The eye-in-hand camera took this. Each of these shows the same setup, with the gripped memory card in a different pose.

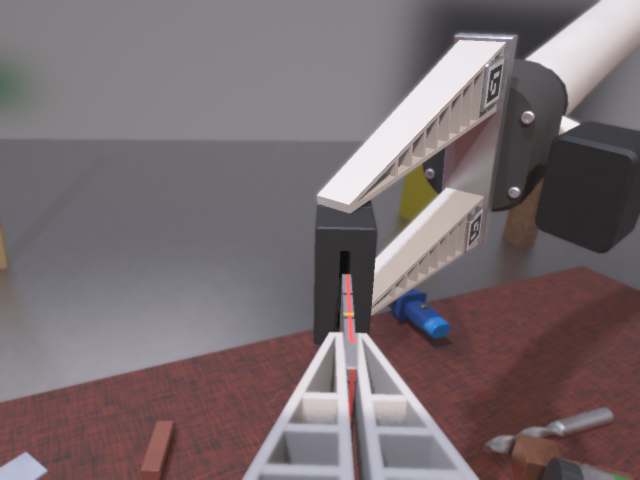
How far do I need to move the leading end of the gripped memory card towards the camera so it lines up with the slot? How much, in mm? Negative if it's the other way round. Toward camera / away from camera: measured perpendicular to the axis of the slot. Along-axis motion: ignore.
0.0
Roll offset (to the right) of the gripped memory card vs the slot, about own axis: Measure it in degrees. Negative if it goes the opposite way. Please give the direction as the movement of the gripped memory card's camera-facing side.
0
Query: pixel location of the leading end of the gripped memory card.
(344, 315)
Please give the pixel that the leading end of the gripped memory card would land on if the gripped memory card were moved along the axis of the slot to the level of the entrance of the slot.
(343, 291)

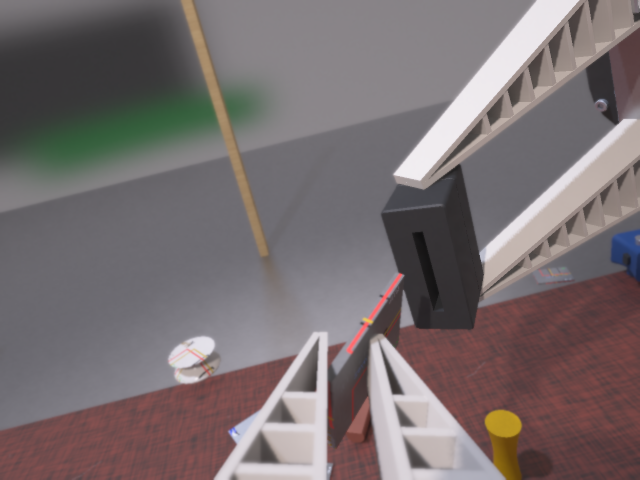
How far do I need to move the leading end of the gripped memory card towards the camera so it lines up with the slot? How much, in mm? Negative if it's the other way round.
4.2
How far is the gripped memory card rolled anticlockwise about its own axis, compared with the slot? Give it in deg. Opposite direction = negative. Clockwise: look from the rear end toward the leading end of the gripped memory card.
-19
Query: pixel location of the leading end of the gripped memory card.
(397, 310)
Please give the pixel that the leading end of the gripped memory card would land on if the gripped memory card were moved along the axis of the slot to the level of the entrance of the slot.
(409, 280)

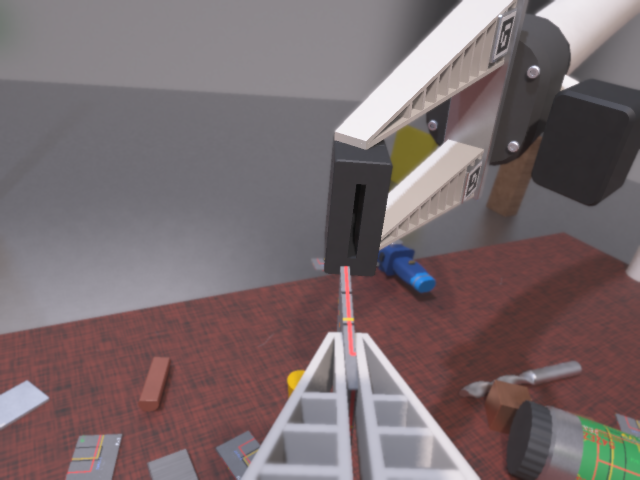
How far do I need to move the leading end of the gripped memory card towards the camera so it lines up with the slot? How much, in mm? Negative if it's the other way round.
6.4
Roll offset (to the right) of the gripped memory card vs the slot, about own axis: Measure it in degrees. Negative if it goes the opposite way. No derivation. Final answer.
-3
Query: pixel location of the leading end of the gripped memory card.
(342, 302)
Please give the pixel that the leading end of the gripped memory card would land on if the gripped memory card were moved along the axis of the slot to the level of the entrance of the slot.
(340, 243)

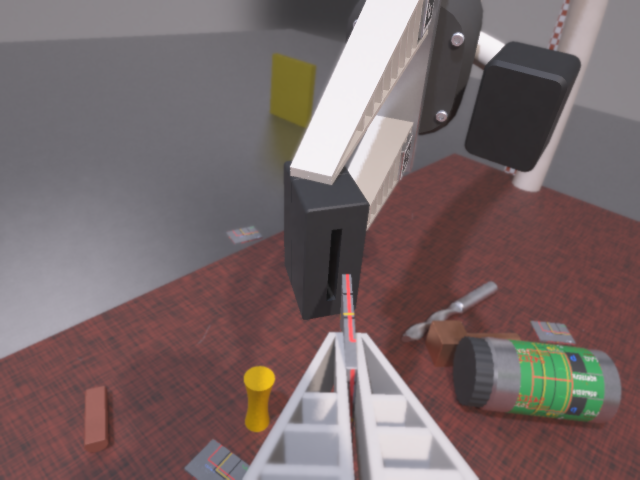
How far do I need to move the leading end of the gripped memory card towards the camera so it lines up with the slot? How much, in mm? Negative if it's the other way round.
6.0
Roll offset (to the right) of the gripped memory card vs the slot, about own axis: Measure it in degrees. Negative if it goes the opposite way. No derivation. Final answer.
0
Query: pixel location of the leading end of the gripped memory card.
(344, 315)
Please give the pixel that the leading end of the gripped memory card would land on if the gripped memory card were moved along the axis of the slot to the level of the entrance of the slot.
(331, 285)

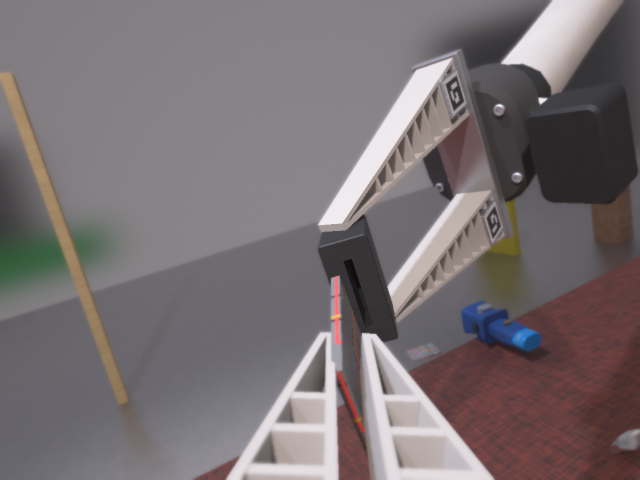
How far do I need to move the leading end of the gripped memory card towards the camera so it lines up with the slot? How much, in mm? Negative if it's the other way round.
-8.3
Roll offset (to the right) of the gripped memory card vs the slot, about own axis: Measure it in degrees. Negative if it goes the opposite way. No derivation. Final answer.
0
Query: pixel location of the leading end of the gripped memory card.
(350, 315)
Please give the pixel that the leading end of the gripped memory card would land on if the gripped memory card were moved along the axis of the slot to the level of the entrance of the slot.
(351, 270)

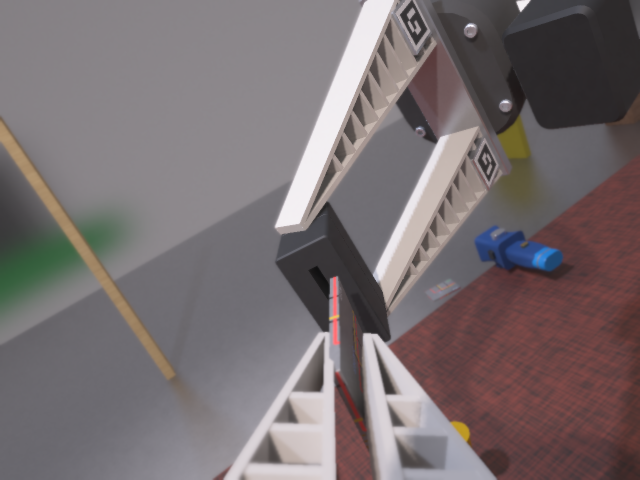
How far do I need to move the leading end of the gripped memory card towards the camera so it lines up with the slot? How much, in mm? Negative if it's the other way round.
-2.2
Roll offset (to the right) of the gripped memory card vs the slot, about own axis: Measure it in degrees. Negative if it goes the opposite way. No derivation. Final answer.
8
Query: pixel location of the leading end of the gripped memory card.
(350, 315)
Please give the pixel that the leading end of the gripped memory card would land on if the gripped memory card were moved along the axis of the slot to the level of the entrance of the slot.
(349, 295)

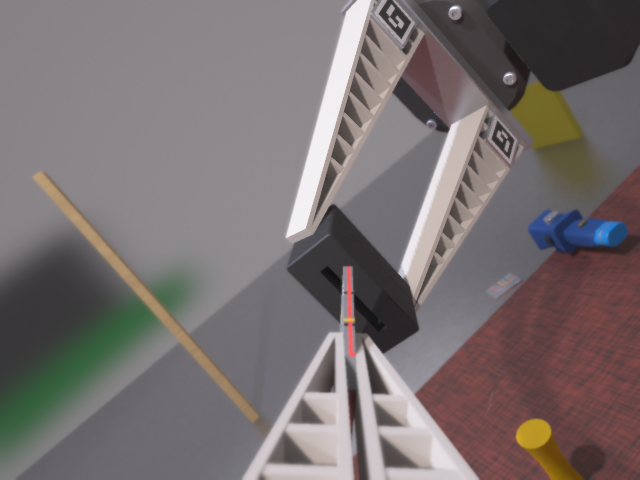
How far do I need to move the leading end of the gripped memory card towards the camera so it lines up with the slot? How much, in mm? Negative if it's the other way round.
-5.0
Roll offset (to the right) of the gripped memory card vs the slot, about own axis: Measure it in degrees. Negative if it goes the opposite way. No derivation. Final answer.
43
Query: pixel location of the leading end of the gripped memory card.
(345, 301)
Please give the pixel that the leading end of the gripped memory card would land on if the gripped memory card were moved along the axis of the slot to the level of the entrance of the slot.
(346, 283)

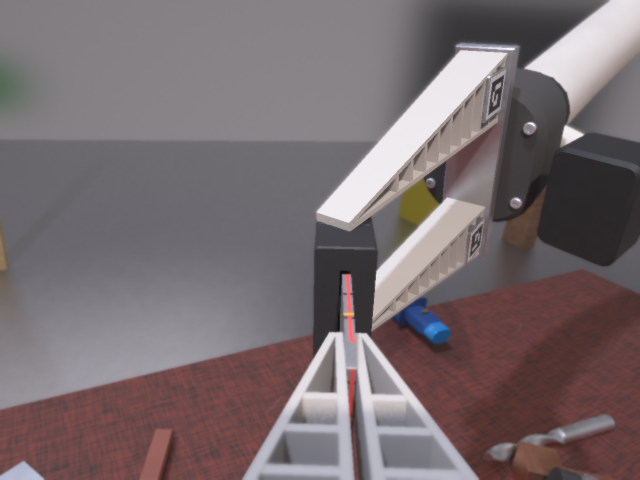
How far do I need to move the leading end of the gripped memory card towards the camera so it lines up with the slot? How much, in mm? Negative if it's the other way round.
-3.5
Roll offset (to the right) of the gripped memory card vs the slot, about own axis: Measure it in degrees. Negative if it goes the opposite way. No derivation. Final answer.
0
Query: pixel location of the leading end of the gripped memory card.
(344, 315)
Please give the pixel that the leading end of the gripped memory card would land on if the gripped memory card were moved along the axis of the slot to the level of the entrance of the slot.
(343, 299)
